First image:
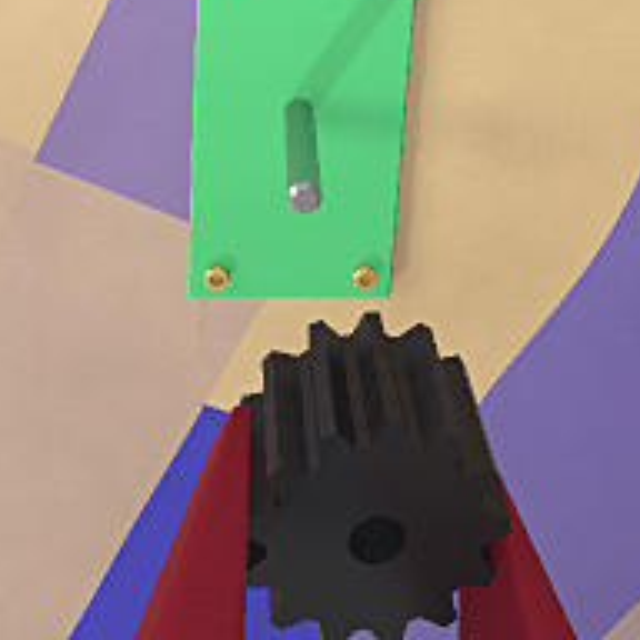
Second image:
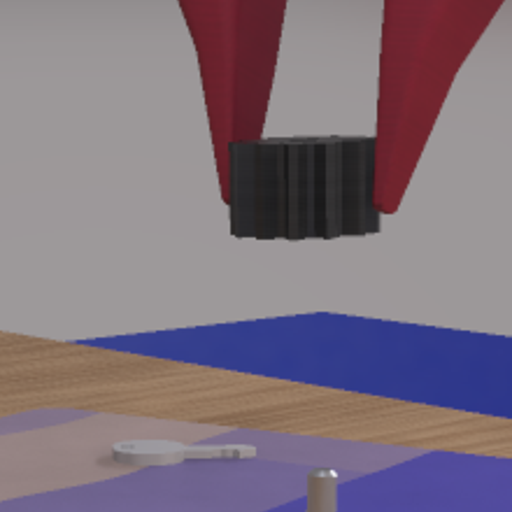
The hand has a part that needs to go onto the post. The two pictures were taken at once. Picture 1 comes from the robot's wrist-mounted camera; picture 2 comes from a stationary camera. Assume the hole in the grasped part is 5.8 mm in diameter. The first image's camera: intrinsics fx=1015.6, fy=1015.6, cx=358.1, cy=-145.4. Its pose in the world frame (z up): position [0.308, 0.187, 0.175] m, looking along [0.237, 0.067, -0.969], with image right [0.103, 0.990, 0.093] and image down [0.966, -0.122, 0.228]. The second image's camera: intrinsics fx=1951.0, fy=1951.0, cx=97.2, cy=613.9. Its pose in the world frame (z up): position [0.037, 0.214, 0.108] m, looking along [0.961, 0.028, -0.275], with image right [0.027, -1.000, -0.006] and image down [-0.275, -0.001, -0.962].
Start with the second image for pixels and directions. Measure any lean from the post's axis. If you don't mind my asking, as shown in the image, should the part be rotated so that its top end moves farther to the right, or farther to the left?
Its top end should move 2° farther to the right.
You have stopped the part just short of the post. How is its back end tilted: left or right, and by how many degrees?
Left, 2°
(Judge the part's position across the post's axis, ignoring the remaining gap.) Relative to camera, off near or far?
Far
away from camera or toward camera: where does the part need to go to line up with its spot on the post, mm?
toward camera, 0.9 mm
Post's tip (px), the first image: (305,200)
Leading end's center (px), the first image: (357,416)
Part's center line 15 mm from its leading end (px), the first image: (375,528)
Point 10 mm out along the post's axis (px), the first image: (308,238)
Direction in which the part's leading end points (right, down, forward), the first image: [-0.12, -0.22, 0.97]
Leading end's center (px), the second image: (305,232)
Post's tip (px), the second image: (322,469)
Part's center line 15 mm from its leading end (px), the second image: (305,147)
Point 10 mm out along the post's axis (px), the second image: (323,416)
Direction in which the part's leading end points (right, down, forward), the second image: [0.04, 0.96, 0.28]
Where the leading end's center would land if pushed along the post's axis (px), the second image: (300,468)
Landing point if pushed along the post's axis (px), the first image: (331,203)
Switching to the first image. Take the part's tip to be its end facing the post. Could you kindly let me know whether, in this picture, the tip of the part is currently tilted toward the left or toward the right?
The tip is tilted toward the left.
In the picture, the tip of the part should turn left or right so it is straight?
right
